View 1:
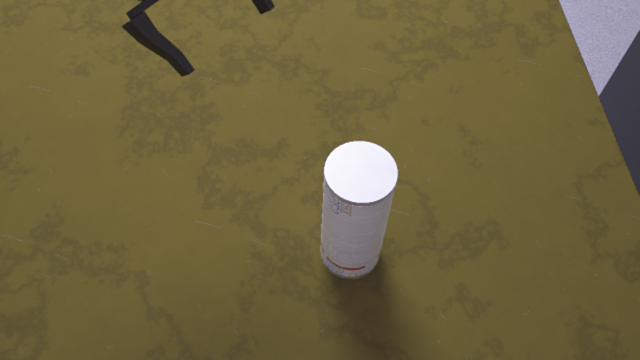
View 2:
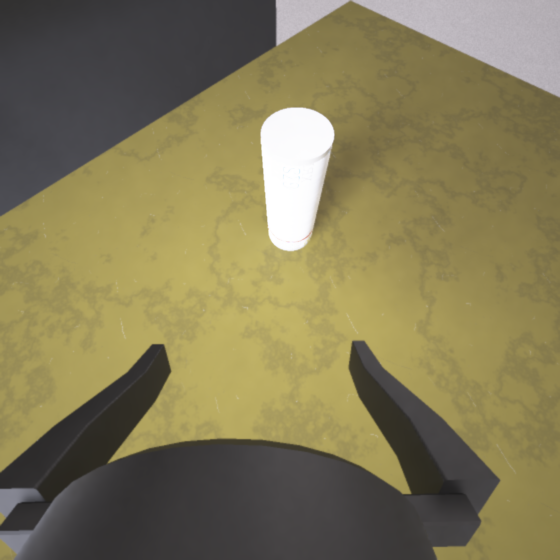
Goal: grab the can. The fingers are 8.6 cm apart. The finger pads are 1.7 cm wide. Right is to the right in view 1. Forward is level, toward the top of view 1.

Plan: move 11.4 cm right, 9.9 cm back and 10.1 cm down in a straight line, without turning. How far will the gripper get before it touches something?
About 16.1 cm
